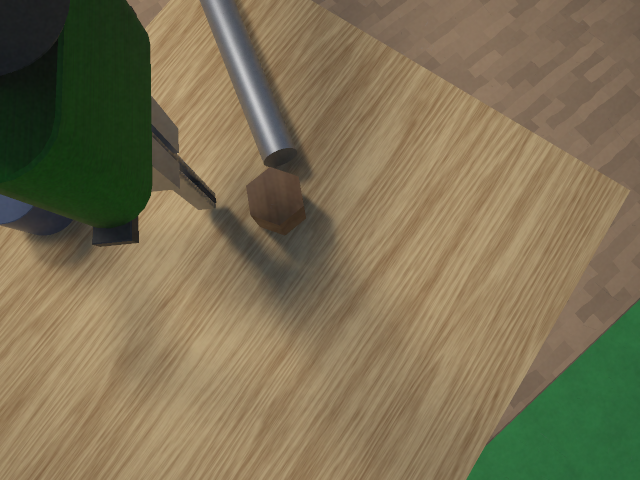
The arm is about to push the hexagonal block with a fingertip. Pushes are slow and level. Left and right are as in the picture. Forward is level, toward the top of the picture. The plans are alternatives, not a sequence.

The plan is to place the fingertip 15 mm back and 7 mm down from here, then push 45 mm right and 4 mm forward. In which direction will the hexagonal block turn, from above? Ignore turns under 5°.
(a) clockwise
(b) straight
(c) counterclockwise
c

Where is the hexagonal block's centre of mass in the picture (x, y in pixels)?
(277, 203)

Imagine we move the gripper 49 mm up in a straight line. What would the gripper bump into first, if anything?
Nothing

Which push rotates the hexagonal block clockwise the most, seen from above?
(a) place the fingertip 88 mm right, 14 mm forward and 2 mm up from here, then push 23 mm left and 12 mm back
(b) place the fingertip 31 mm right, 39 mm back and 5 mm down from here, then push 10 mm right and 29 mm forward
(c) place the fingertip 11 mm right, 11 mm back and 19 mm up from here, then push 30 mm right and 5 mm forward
(b)
